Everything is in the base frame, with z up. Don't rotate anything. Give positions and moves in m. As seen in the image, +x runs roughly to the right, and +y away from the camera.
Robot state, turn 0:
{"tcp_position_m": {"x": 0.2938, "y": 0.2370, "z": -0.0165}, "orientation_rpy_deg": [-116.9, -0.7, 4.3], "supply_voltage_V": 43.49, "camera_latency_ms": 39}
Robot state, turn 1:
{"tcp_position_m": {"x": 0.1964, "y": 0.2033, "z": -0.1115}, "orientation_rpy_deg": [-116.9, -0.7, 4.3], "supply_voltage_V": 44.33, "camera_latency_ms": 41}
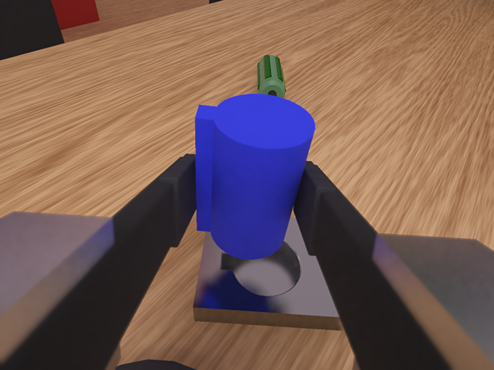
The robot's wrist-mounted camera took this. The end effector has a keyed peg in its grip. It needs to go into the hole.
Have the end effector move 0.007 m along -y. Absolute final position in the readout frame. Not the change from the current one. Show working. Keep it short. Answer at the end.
Now at {"x": 0.1964, "y": 0.2033, "z": -0.1115}
Move by {"x": 0.0000, "y": -0.0070, "z": 0.0000}
x: 0.1964 + 0.0000 = 0.1964
y: 0.2033 - 0.0070 = 0.1963
z: -0.1115 + 0.0000 = -0.1115
Answer: {"x": 0.1964, "y": 0.1963, "z": -0.1115}
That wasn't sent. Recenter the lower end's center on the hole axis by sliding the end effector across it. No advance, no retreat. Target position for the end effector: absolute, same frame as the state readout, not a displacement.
{"x": 0.2078, "y": 0.2037, "z": -0.1115}
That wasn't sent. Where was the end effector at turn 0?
{"x": 0.2938, "y": 0.2370, "z": -0.0165}
